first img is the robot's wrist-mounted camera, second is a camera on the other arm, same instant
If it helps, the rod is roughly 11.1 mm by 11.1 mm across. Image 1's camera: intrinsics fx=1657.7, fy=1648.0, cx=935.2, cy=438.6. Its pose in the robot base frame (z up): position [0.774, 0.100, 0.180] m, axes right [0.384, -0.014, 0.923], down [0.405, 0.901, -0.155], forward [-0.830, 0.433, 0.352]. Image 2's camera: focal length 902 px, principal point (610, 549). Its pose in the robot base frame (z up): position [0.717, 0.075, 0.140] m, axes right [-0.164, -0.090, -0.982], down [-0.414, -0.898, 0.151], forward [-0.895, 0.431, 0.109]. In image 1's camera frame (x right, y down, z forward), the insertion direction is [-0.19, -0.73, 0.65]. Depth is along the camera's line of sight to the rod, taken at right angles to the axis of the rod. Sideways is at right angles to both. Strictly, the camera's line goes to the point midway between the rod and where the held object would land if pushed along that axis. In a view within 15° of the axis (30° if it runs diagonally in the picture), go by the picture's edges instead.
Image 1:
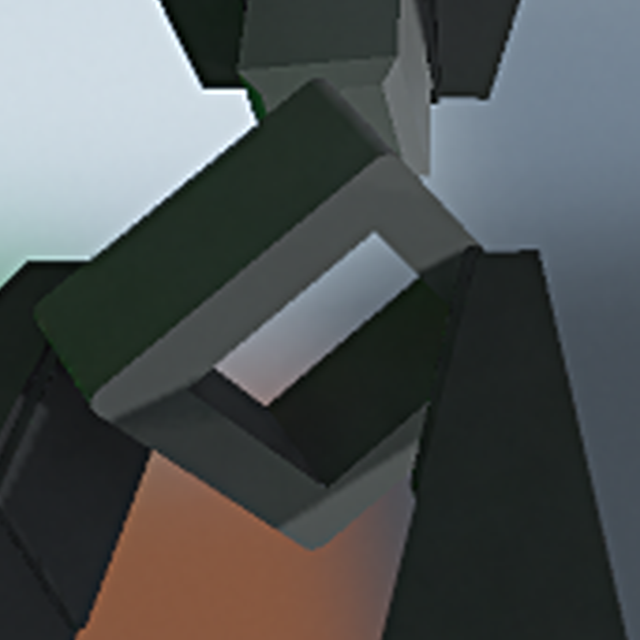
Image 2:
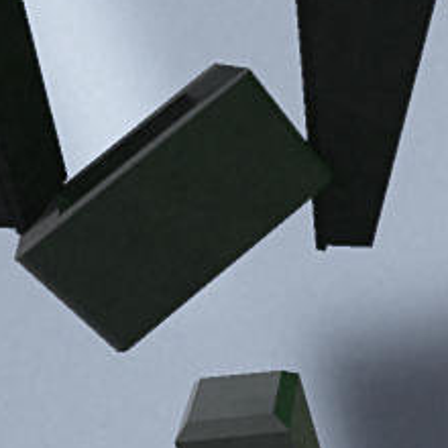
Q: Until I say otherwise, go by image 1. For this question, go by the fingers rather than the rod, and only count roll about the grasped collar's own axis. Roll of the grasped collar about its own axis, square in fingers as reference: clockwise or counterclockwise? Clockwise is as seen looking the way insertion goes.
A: Counterclockwise
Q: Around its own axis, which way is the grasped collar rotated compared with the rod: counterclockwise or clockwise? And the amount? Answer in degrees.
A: 22° counterclockwise
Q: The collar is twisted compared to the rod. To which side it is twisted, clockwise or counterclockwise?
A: Counterclockwise
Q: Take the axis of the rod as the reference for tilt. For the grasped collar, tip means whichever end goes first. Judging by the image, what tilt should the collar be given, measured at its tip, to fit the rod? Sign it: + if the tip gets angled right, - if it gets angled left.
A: 27°
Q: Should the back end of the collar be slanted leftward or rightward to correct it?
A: It should be slanted leftward.
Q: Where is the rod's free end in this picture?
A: (336, 137)
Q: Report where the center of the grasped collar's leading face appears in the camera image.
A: (284, 284)
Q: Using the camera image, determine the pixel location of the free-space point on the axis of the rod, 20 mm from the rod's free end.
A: (322, 324)
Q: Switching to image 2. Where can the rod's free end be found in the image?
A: (235, 395)
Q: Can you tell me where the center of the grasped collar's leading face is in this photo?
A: (212, 243)
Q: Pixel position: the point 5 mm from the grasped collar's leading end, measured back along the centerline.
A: (169, 196)
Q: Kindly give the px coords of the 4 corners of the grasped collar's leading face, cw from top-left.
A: (110, 296), (285, 152), (337, 178), (120, 358)
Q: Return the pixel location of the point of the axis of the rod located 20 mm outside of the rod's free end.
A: (167, 200)
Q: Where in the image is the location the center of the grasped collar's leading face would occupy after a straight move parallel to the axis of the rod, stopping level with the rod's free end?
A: (261, 393)
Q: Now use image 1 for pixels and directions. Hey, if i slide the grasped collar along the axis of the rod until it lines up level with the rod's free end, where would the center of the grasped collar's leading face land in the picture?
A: (299, 138)
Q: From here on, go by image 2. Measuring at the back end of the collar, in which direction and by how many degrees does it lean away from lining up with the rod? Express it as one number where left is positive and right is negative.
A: +26°
